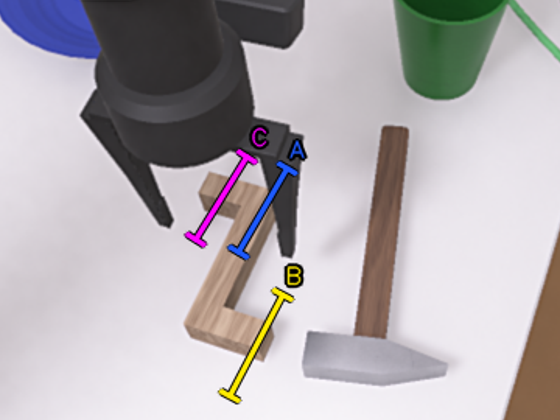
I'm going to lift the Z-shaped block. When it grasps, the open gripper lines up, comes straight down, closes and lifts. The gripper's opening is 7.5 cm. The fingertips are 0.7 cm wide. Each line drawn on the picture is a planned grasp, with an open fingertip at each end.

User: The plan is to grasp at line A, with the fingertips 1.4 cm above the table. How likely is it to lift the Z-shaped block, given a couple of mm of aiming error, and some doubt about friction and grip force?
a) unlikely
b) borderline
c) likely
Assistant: a
